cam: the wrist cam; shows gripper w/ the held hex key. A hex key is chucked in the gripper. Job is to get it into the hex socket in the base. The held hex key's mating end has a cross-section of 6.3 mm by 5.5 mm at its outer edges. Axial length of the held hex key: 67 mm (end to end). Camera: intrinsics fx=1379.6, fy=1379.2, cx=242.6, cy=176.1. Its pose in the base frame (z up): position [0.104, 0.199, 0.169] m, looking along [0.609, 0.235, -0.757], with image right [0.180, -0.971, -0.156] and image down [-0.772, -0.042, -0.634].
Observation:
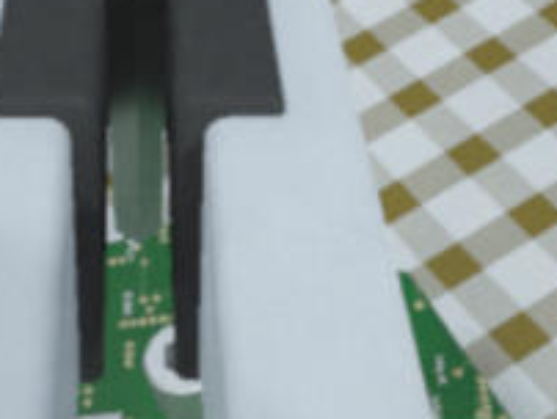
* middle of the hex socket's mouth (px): x=185, y=354
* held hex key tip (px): x=138, y=219
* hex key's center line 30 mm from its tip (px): x=137, y=68
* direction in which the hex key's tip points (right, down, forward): [-0.06, 0.51, 0.86]
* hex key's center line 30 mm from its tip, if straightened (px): x=73, y=33
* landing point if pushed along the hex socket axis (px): x=185, y=354
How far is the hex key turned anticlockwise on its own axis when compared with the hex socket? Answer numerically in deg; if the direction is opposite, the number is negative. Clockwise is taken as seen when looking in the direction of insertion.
0
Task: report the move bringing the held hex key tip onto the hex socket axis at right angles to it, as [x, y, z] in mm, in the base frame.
[-0.1, 0.0, 0.0]
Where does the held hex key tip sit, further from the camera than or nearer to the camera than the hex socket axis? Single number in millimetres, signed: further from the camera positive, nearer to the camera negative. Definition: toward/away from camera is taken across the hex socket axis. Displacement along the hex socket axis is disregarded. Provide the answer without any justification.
0.1
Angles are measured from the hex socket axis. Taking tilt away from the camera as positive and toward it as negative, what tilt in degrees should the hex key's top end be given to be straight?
+13°
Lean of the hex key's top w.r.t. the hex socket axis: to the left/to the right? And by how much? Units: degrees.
right, 9 degrees
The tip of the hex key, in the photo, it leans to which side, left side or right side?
left
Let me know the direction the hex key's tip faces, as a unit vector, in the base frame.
[0.12, 0.24, -0.96]
